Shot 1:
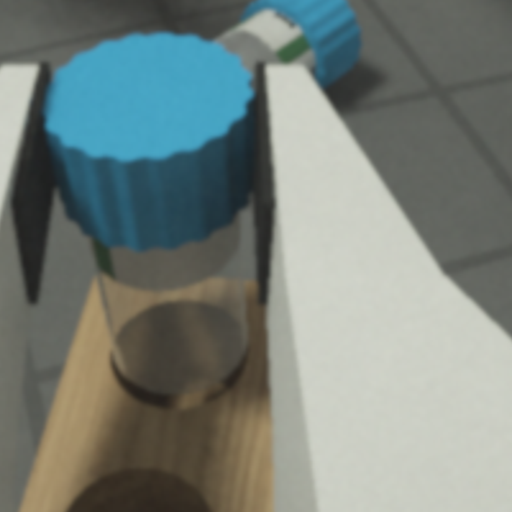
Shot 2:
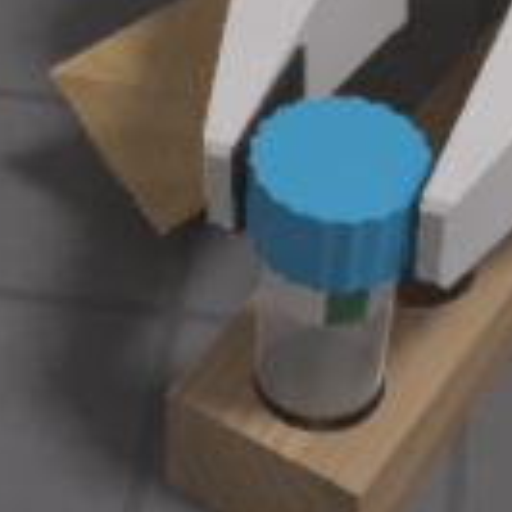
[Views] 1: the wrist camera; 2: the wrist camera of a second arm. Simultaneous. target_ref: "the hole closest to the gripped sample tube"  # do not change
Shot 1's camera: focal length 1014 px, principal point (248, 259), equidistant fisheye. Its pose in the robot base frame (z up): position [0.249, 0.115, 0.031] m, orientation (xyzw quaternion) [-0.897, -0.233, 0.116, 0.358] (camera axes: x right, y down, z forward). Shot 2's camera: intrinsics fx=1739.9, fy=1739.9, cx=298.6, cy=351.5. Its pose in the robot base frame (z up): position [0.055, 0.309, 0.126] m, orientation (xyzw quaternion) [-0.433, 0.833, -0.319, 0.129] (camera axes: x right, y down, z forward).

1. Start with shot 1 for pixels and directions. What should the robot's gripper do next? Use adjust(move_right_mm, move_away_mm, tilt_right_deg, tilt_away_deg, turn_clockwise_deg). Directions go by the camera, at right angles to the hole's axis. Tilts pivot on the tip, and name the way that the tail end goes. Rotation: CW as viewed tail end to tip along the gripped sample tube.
adjust(-0.3, 0.1, 0, 0, 0)
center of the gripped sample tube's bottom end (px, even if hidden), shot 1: (179, 343)
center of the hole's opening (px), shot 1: (179, 352)
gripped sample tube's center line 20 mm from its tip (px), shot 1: (166, 249)
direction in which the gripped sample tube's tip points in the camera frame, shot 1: [0.04, 0.70, 0.71]
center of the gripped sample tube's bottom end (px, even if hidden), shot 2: (318, 370)
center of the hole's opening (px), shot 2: (319, 380)
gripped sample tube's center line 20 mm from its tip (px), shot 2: (327, 286)
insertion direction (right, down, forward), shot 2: [-0.06, 0.64, 0.76]
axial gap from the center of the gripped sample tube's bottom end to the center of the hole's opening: 2.1 mm
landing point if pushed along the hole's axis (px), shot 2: (317, 379)
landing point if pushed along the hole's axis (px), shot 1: (181, 352)
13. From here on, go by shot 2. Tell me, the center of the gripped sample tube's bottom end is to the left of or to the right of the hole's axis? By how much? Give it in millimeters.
left, 0.3 mm
